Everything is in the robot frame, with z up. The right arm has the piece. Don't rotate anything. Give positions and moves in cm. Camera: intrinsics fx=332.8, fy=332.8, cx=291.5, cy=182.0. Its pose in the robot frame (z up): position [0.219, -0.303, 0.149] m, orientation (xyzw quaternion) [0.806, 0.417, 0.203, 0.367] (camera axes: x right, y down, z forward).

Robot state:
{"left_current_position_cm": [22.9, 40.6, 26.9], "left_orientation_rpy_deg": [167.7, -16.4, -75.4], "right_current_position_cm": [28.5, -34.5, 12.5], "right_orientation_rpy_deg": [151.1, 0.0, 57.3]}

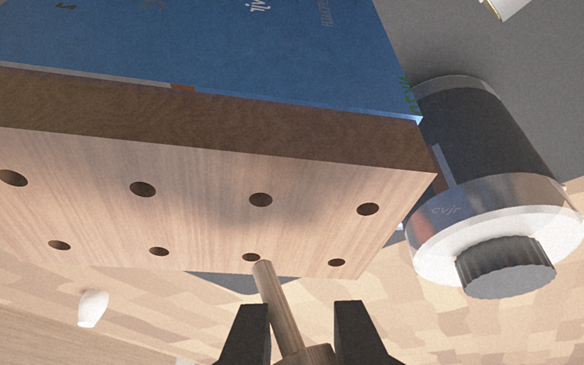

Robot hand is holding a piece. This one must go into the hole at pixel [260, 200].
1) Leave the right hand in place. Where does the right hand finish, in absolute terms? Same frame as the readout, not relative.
[28.5, -34.5, 12.5]

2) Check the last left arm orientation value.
[167.7, -16.4, -75.4]

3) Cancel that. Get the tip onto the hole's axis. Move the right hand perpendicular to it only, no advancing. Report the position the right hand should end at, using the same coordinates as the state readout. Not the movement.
[27.6, -33.8, 12.5]
